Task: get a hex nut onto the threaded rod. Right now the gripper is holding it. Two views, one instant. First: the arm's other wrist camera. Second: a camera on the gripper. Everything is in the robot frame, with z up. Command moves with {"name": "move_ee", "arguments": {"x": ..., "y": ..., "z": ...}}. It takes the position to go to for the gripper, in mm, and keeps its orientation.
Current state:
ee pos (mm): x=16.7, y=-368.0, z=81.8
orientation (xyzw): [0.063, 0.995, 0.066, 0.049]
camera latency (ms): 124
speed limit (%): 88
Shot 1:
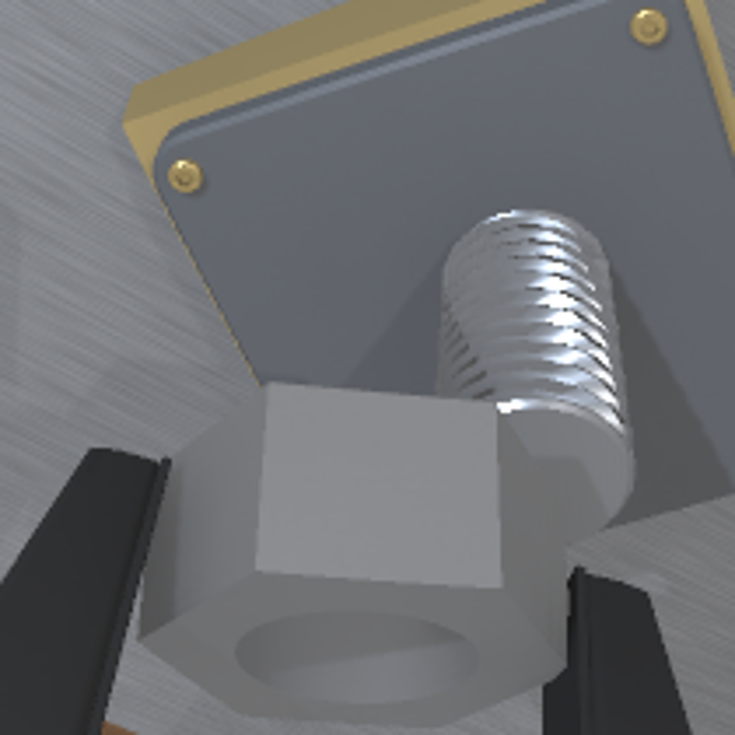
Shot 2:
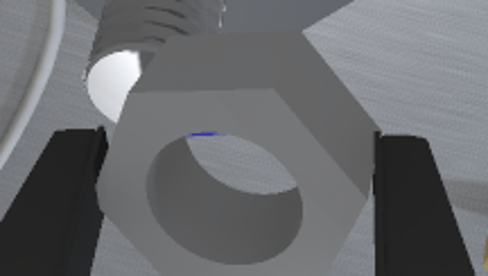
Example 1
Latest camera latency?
124 ms
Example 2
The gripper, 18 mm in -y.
{"name": "move_ee", "arguments": {"x": 16.7, "y": -386.0, "z": 81.8}}
